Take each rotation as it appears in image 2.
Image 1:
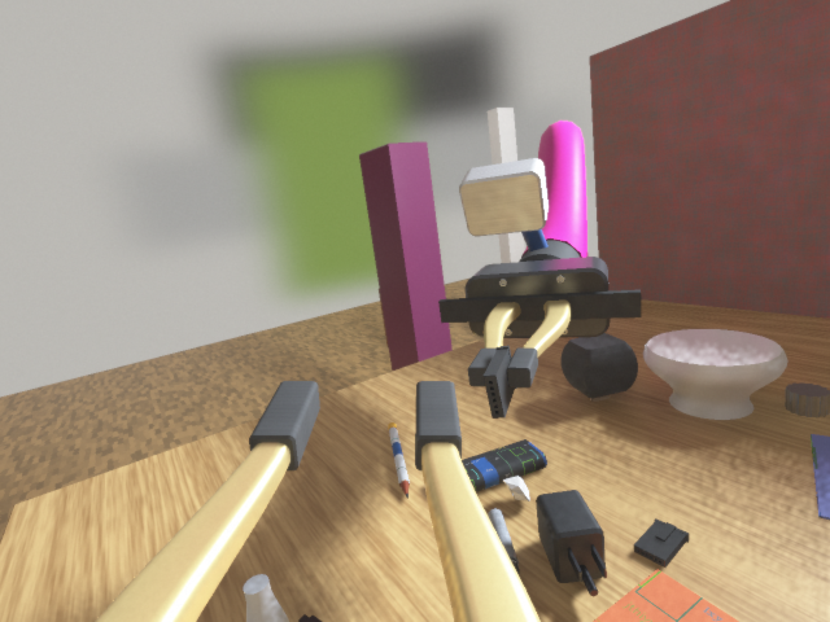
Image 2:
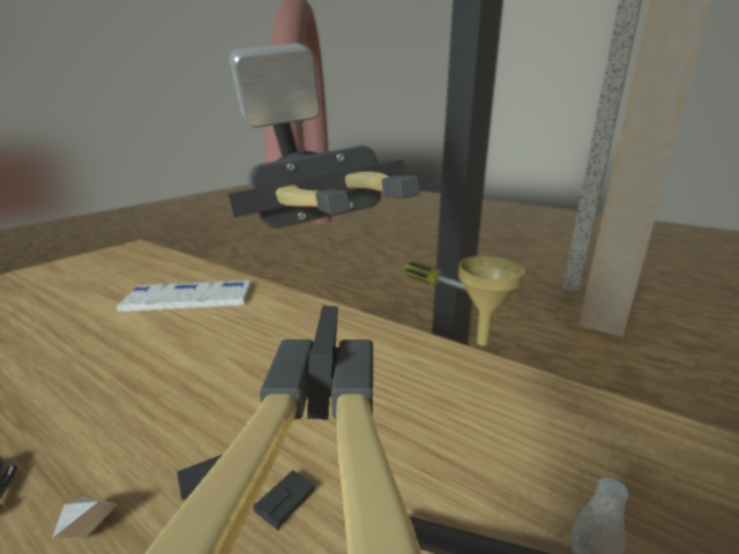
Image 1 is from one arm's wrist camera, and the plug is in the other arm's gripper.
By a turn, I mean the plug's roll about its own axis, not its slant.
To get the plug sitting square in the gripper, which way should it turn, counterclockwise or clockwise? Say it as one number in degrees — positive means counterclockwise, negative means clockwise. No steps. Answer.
+5.2

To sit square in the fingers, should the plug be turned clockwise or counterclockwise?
Counterclockwise

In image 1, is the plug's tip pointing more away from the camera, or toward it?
Toward
